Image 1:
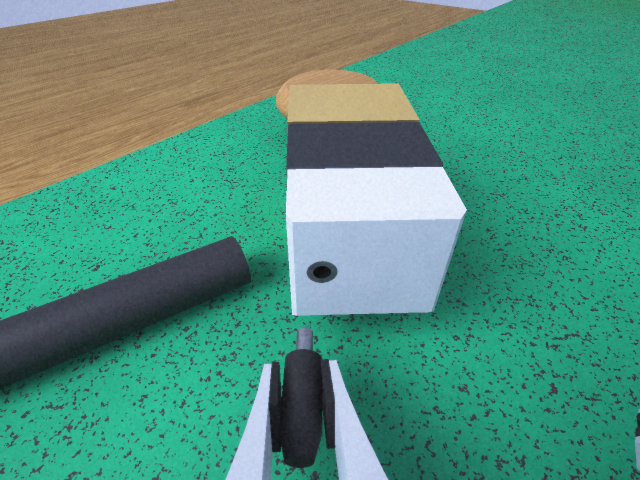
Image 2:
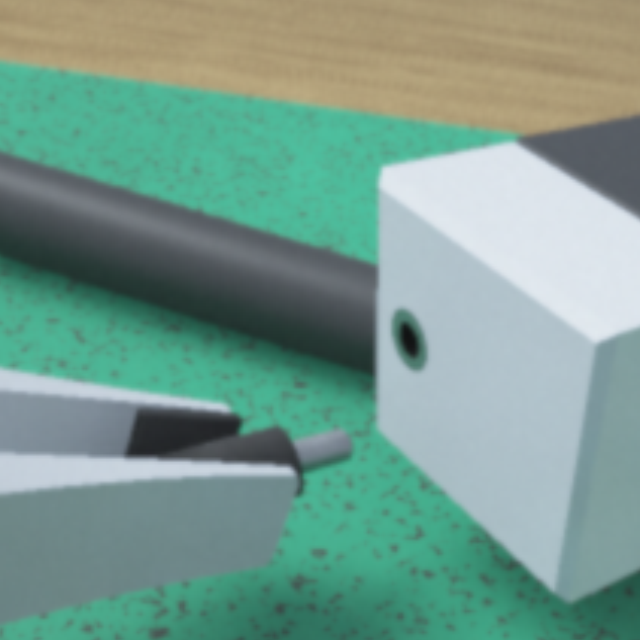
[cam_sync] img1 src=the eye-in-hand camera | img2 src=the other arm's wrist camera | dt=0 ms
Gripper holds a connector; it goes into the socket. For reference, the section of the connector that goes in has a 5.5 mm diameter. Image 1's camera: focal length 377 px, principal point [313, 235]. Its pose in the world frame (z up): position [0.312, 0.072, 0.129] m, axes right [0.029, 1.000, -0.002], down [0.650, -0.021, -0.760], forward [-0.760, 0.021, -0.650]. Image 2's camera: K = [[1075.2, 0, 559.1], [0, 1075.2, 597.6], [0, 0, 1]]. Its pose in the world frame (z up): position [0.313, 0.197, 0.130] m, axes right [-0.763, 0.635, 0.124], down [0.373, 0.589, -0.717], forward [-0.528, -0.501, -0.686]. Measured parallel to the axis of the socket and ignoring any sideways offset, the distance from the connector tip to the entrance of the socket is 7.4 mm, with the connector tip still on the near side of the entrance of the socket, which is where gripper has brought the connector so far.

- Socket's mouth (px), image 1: [322, 272]
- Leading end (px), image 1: [305, 330]
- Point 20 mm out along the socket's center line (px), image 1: [325, 324]
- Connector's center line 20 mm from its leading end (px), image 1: [302, 387]
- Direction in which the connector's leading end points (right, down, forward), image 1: [0.02, -0.64, 0.77]
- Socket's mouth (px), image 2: [409, 340]
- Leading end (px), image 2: [348, 443]
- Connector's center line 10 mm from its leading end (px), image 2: [292, 459]
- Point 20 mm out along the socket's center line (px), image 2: [292, 374]
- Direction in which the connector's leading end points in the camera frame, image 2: [0.79, -0.33, 0.52]
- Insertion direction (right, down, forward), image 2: [0.76, -0.37, 0.53]
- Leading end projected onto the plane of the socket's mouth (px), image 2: [386, 430]
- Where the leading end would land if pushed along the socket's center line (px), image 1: [304, 312]

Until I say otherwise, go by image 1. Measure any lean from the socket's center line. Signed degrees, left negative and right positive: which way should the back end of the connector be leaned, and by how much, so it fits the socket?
+3°

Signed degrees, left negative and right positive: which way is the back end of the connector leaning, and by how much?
-3°

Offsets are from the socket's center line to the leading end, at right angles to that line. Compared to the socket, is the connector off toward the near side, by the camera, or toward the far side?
Toward the far side, 20 mm.

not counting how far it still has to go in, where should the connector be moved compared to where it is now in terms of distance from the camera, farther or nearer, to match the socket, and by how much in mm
nearer, 20 mm
